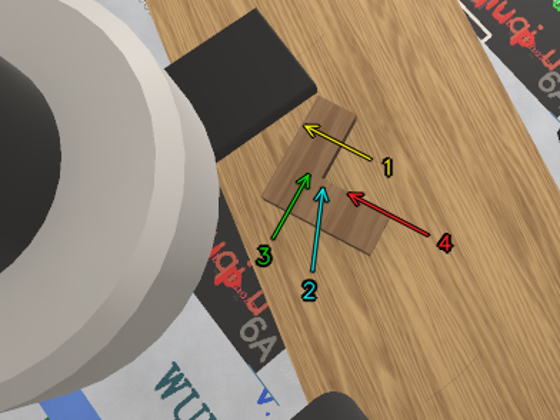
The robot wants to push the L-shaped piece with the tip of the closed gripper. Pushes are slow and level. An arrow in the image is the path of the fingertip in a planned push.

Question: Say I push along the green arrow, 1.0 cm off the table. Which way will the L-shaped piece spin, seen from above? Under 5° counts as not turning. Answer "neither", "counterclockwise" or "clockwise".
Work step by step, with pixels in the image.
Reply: The push goes from (273, 238) to (308, 175).
In the image, it goes mostly up.
The center of mass is at (324, 180).
The push's line passes left of the center of mass.
Pushing up, left of the center of mass, turns it clockwise.
Answer: clockwise
